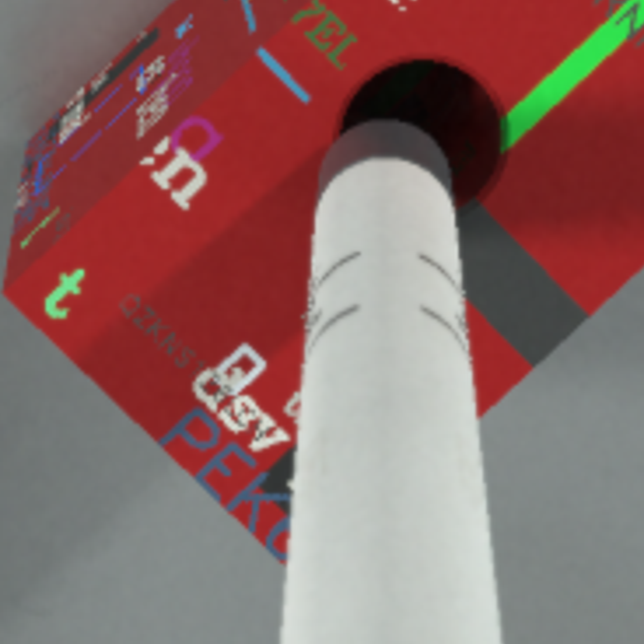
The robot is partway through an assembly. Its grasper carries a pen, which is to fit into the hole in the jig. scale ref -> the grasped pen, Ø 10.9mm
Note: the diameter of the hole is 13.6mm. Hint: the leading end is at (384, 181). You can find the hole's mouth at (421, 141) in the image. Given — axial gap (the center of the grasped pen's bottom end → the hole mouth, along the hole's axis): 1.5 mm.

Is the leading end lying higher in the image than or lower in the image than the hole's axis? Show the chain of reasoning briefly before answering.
Leading end at (384, 181), hole at (421, 141)
Gap along the axis ≈ 1.5 mm
Pushed straight in, it lands at (382, 176)
Its miss has a component of 34.8 px toward the bottom of the picture
Scale that way ≈ 11.71 px/mm
Offset = 34.8 / 11.71 = 3.0 mm
Final answer: lower

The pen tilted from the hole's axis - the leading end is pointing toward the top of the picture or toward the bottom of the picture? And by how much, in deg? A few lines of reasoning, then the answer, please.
Leading end at (384, 181)
50 mm back along its center line: (387, 383)
If it were straight, that would be at (460, 362)
The difference has a component of 20.6 px toward the bottom of the picture
At about 14.94 px/mm, that's 20.6 / 14.94 = 1.4 mm
Its tail end leans asin(1.4 / 50) = 2° that way, so its leading end points toward the top of the picture
Final answer: 2 deg up

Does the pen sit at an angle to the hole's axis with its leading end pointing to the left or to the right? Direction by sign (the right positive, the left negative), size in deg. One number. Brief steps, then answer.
Leading end at (384, 181)
50 mm back along its center line: (387, 383)
If it were straight, that would be at (460, 362)
The difference has a component of 72.2 px to the left
At about 15.51 px/mm, that's 72.2 / 15.51 = 4.7 mm
Its tail end leans asin(4.7 / 50) = 5° that way, so its leading end points to the right
Final answer: 5

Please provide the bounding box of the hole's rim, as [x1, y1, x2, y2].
[340, 61, 502, 220]

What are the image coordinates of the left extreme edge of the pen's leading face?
(330, 180)

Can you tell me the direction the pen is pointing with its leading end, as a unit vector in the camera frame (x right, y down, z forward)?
[0.00, -0.23, 0.97]

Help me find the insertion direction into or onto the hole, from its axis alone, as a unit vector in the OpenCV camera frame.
[-0.09, -0.20, 0.98]
